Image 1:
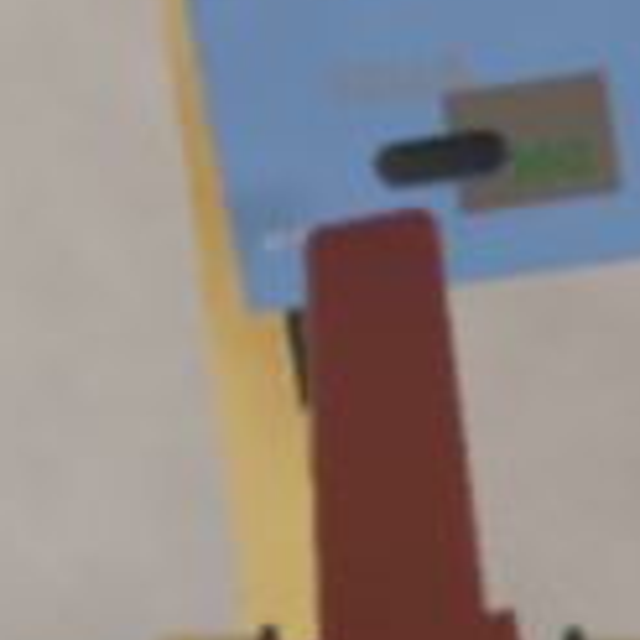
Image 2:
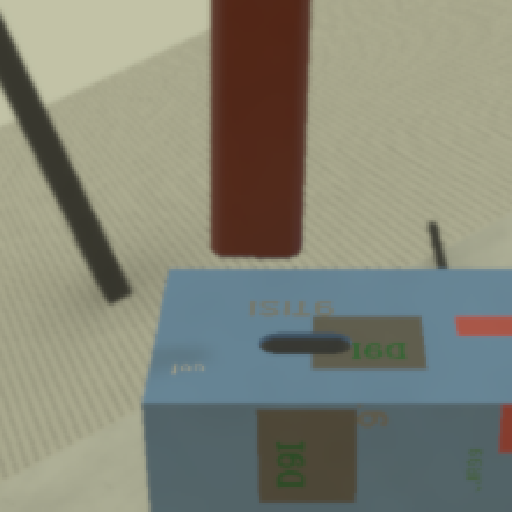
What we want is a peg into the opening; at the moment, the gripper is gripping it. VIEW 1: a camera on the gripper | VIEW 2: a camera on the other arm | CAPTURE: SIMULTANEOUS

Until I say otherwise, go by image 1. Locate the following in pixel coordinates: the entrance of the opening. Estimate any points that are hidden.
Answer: x=441, y=159
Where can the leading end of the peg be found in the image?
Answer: x=370, y=234
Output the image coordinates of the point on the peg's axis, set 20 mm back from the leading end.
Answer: x=385, y=419
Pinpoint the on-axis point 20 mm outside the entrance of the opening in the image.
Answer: x=449, y=329
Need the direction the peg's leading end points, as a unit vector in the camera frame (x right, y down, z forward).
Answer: [-0.03, -0.33, 0.94]
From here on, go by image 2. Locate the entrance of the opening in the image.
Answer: x=305, y=343
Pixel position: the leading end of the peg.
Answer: x=256, y=253
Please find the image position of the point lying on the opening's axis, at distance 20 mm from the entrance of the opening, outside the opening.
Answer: x=303, y=146
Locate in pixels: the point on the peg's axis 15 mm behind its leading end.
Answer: x=259, y=98
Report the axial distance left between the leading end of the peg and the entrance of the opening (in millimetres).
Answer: 9.2
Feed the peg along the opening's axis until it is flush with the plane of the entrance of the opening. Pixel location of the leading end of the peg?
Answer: x=258, y=339
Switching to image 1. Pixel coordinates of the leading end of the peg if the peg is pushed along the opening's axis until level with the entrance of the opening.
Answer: x=370, y=161
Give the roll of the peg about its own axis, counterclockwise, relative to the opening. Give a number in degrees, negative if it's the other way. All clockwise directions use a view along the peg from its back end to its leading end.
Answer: 2
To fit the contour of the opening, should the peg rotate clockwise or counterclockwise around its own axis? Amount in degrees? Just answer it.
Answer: 2° clockwise
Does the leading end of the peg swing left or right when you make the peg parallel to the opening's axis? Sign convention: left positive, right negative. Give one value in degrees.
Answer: -2
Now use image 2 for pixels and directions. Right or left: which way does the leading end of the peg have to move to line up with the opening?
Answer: Right
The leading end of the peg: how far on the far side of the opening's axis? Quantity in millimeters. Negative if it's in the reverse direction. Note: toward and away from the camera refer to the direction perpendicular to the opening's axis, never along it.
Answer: 0.8
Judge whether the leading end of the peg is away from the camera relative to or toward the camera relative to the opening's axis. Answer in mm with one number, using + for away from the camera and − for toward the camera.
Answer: 0.8
